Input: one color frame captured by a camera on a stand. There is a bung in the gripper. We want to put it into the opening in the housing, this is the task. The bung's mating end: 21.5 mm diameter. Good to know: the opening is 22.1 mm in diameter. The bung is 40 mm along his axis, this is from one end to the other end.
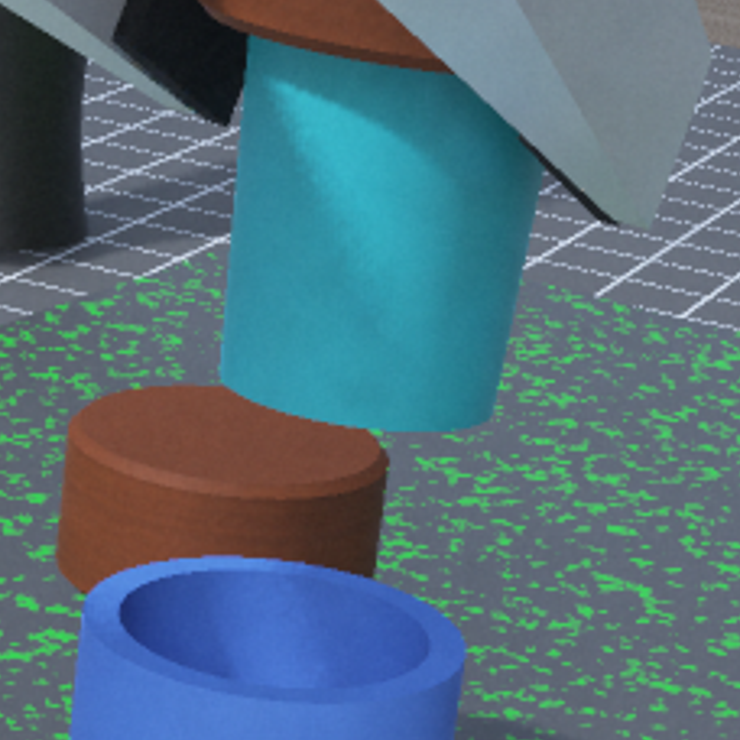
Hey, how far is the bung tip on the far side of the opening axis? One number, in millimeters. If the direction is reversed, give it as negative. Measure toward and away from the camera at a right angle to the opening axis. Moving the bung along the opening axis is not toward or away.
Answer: 7
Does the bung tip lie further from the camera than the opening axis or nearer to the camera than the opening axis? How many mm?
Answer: Further, 7 mm
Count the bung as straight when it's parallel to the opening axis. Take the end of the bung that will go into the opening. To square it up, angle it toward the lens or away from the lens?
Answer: Away from the lens
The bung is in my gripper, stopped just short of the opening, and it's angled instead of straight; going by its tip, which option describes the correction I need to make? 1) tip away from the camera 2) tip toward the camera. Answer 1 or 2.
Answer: 1
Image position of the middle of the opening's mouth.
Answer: (274, 626)
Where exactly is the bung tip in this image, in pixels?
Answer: (356, 391)
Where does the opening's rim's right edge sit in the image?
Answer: (430, 645)
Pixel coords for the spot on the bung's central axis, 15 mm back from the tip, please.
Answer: (386, 184)
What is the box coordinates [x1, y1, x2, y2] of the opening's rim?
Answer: [119, 569, 429, 688]
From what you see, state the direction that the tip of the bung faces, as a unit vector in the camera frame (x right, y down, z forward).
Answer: [-0.13, 0.95, 0.27]
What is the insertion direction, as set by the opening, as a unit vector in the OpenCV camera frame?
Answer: [-0.11, 0.94, 0.32]
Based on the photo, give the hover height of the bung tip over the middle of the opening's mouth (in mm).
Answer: 16 mm
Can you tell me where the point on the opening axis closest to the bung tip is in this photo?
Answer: (300, 414)
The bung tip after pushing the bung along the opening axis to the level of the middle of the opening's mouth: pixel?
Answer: (330, 598)
